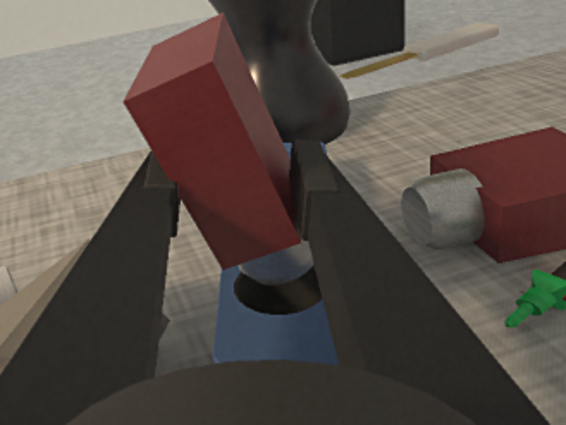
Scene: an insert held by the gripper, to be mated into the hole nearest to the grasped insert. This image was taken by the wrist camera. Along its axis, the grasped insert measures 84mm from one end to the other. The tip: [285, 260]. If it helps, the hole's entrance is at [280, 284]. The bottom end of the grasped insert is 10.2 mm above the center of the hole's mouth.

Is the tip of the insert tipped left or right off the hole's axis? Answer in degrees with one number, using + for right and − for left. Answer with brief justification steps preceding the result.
Tip at [285, 260]
50 mm back along its center line: [225, 143]
If it were straight, that would be at [274, 130]
The difference has a component of 49.9 px left
At about 3.1 px/mm, that's 49.9 / 3.1 = 16.1 mm
Its tail end leans asin(16.1 / 50) = 19° that way, so its tip points right
So: 19
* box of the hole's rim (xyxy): [236, 259, 325, 313]
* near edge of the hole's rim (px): [282, 313]
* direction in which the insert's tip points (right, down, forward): [0.45, 0.82, 0.35]
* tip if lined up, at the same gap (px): [277, 260]
